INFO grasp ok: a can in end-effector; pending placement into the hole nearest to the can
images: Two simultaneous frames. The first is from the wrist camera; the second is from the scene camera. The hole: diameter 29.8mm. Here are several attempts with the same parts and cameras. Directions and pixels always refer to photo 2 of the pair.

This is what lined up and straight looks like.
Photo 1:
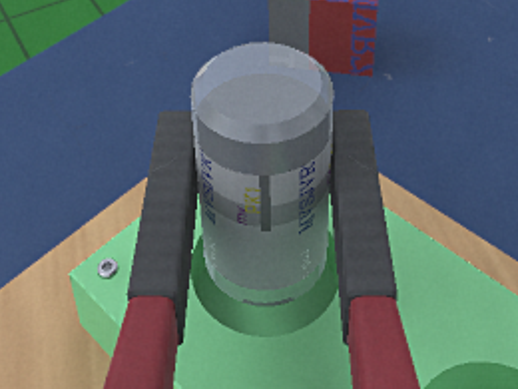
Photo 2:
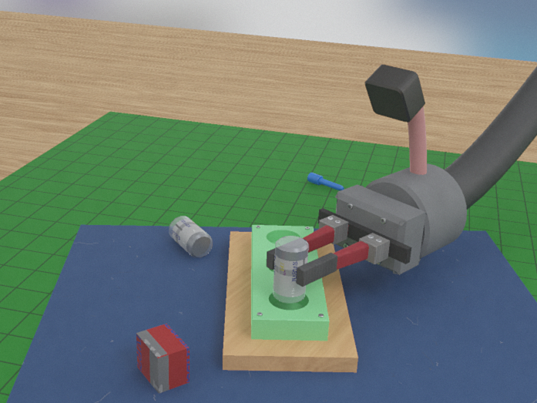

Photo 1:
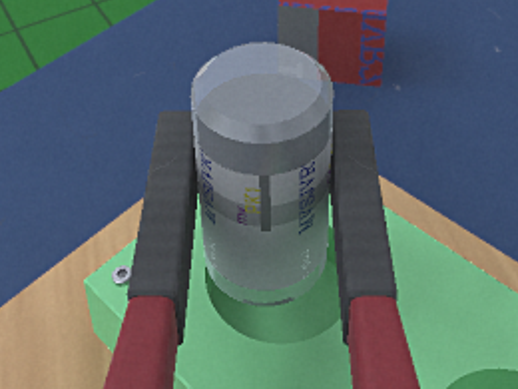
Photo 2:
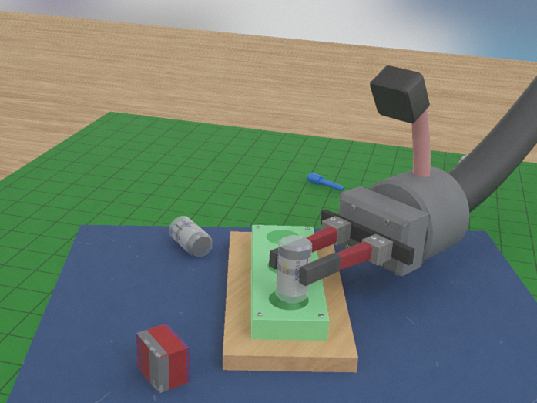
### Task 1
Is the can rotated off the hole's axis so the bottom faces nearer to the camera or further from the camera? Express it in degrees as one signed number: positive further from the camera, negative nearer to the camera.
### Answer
-1
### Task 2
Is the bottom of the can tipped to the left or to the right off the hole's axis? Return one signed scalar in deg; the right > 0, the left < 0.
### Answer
-1
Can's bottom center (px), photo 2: (291, 296)
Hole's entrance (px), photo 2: (288, 299)
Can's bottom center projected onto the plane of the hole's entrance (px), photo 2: (291, 301)
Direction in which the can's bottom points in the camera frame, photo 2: [-0.06, 0.92, 0.38]
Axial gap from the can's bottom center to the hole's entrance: 4.1 mm

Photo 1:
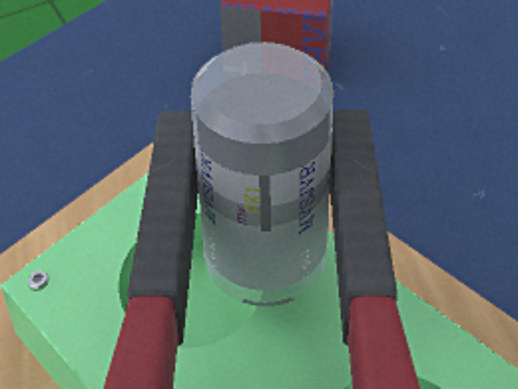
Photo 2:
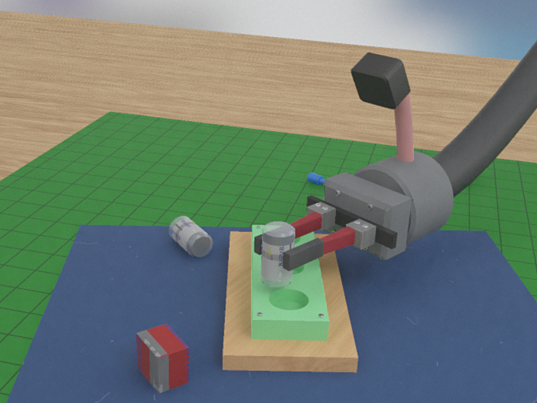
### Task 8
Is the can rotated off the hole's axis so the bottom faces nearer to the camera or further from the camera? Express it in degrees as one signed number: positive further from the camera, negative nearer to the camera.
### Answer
0
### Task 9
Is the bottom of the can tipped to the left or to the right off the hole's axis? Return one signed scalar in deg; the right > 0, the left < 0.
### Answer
0
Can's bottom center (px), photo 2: (276, 281)
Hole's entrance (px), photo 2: (288, 299)
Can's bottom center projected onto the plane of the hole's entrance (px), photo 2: (275, 290)
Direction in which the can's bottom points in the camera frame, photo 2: [-0.04, 0.91, 0.40]
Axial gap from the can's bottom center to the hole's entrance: 8.1 mm

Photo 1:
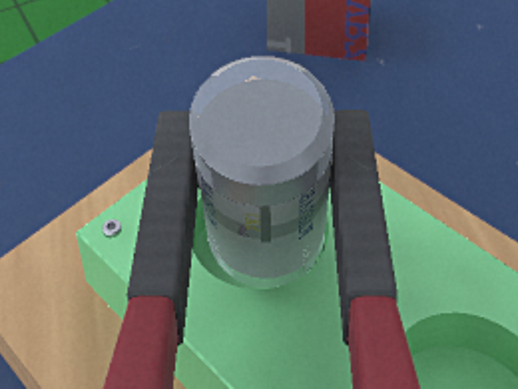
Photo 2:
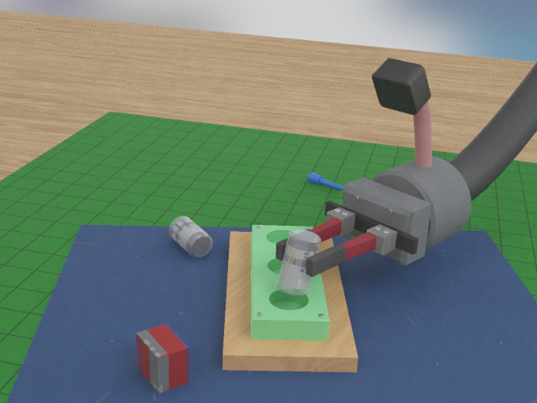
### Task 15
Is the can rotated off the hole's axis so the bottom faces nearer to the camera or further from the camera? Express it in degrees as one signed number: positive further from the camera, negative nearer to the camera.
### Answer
-10
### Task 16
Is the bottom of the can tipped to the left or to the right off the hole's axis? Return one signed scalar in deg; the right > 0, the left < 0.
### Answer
-10
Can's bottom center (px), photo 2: (292, 290)
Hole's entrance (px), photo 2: (288, 299)
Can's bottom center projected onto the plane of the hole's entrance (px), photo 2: (291, 296)
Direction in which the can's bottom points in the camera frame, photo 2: [-0.22, 0.95, 0.23]
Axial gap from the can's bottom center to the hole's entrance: 4.5 mm
